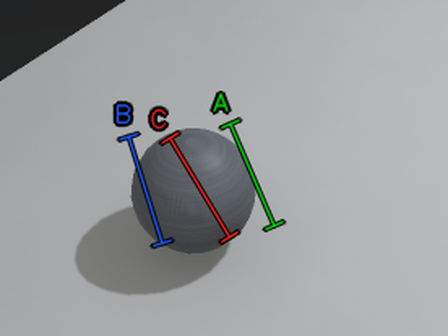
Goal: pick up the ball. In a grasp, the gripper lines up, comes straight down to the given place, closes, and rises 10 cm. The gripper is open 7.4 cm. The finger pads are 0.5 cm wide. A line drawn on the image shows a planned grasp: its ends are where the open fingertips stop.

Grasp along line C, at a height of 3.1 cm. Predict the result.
It's held firmly, and lifts cleanly.
